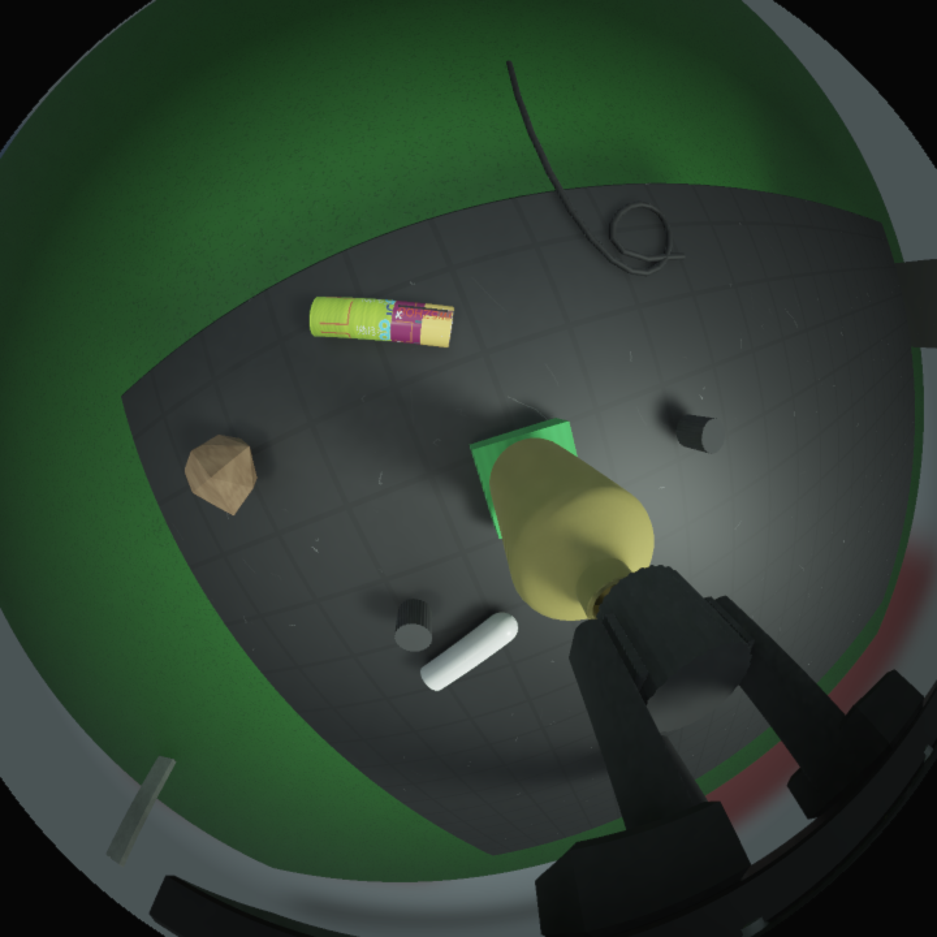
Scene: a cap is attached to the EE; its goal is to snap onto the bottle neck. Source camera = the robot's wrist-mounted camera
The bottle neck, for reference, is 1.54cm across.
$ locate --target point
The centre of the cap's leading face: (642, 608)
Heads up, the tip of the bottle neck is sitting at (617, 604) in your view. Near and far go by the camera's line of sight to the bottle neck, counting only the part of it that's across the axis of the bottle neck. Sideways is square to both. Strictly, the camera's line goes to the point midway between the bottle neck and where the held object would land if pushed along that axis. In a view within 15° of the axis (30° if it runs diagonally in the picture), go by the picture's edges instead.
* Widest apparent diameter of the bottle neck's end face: 65 px
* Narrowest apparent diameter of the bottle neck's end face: 44 px
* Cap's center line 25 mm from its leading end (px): (697, 688)
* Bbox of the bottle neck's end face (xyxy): [586, 577, 645, 629]
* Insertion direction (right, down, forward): [0.00, -0.23, 0.97]
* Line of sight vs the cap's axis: 47°
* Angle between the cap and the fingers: 1°
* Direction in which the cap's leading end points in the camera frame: [0.01, -0.23, 0.97]
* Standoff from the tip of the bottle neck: 7.5 mm
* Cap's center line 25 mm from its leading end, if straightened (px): (698, 688)
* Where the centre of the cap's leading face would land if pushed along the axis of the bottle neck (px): (628, 590)

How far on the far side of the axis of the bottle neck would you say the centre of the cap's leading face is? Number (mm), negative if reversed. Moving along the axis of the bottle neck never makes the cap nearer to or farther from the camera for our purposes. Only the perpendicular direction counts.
-1.7

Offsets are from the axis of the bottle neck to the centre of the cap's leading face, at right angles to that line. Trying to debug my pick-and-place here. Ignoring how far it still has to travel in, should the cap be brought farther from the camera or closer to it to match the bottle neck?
Farther

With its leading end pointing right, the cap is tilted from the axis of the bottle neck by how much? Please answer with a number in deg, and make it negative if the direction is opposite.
+1

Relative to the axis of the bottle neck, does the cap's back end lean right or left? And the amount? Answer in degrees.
Left, 1°
